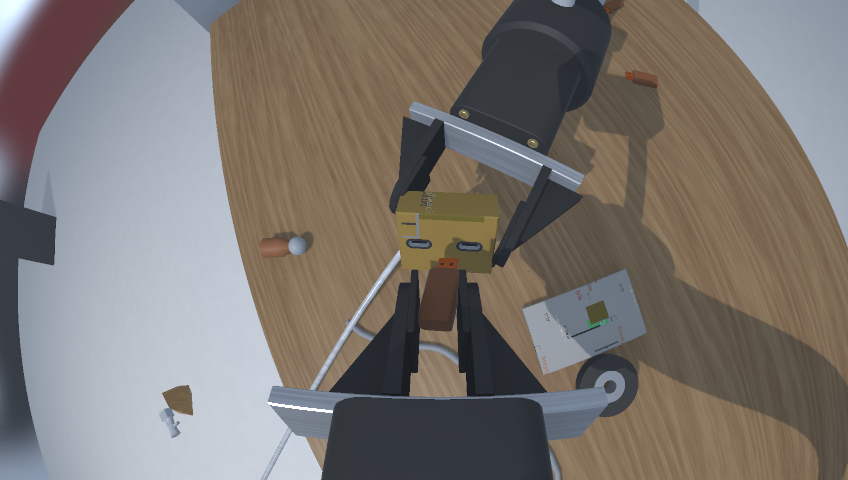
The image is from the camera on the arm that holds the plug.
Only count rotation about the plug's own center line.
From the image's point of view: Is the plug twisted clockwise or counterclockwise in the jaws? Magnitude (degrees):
12 deg counterclockwise

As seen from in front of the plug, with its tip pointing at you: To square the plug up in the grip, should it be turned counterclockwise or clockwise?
counterclockwise

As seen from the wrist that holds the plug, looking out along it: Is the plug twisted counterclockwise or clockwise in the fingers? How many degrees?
12 deg counterclockwise

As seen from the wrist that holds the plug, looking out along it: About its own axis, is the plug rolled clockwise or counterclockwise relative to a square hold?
counterclockwise
